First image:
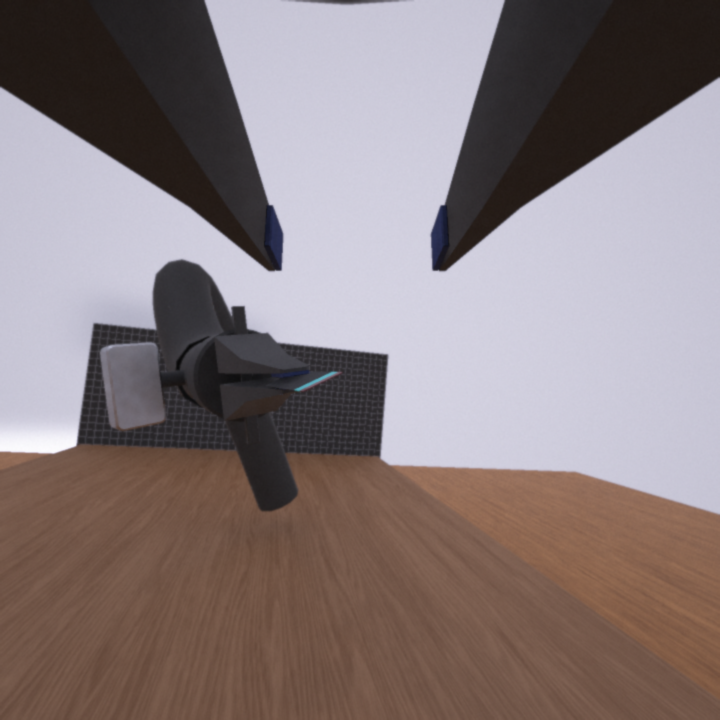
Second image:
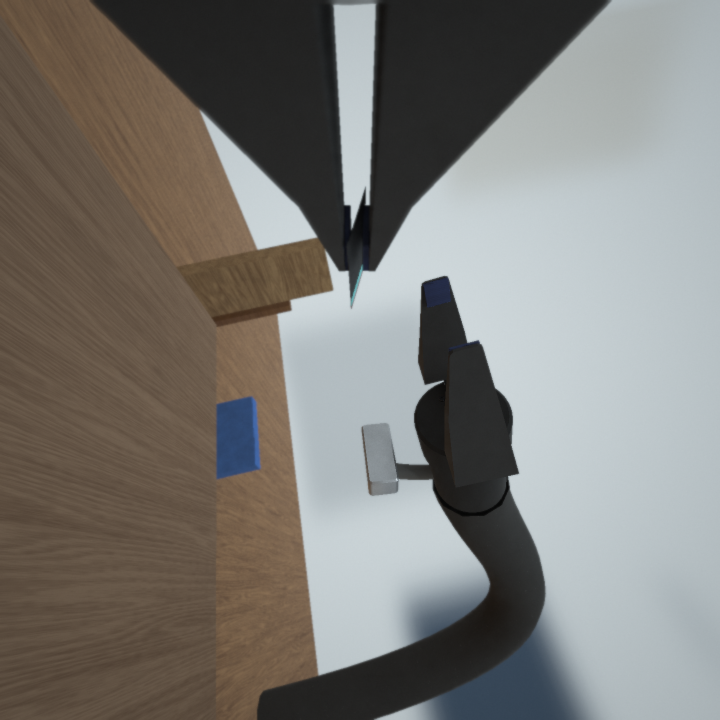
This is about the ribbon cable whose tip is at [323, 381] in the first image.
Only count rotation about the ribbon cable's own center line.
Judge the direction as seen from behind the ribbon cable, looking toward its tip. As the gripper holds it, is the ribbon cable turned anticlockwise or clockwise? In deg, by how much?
Clockwise, 15.5°
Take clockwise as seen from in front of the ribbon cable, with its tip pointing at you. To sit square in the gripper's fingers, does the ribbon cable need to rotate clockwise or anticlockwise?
Clockwise
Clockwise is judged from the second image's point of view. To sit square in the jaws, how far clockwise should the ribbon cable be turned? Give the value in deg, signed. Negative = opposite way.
-15.5
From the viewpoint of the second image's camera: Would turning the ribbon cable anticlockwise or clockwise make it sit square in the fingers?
Anticlockwise
